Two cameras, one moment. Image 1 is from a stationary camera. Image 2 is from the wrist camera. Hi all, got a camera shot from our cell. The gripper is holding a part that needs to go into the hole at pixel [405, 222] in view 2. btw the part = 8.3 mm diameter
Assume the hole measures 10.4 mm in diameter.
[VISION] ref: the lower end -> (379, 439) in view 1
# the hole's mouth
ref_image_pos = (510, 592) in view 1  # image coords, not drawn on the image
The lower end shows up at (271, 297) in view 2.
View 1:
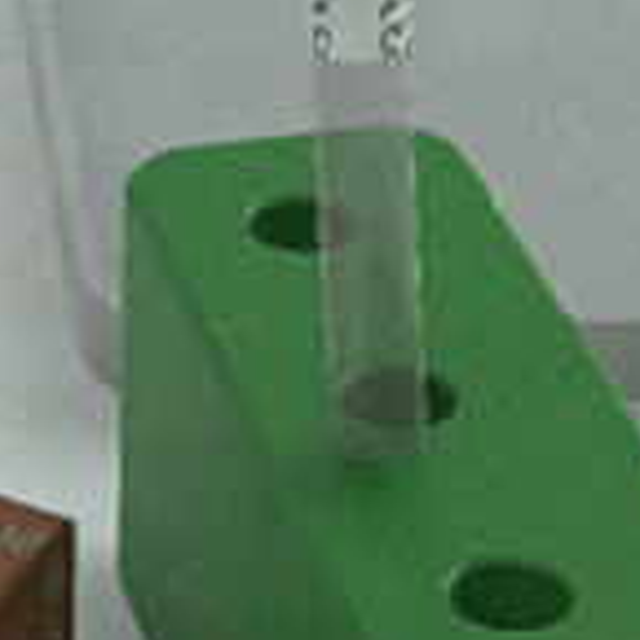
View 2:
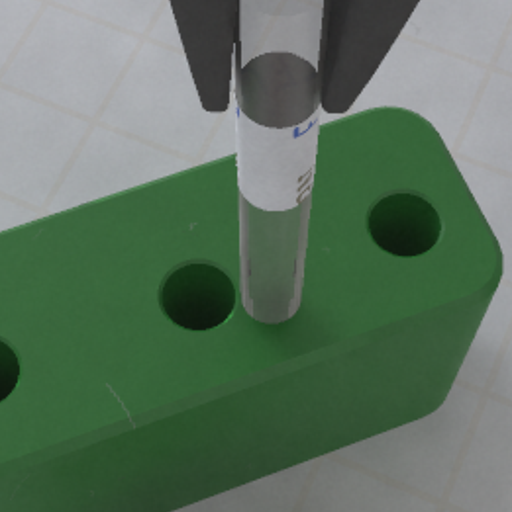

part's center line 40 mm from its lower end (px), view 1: (358, 31)
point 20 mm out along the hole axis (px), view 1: (524, 393)
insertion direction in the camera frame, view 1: [-0.01, 0.87, 0.50]
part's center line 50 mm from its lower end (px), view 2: (277, 132)
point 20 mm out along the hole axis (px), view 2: (426, 149)
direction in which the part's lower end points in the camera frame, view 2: [0.04, 0.36, 0.93]
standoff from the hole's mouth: 1.6 mm
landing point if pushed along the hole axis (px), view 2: (270, 302)
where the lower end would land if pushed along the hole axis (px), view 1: (378, 454)
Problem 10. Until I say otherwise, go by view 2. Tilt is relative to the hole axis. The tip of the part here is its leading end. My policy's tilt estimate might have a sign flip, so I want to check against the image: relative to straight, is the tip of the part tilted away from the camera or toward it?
The tip is tilted away from the camera.
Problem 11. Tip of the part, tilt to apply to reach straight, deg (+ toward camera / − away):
5°
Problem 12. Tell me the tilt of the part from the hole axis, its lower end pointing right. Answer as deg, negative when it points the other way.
1
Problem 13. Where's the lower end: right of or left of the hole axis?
left
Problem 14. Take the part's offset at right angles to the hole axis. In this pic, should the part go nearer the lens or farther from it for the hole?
Farther
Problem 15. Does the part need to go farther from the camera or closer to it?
Farther from the camera, by 16.5 mm.
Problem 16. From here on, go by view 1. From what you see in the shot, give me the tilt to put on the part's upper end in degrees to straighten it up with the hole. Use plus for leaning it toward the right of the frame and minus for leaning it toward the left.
5°
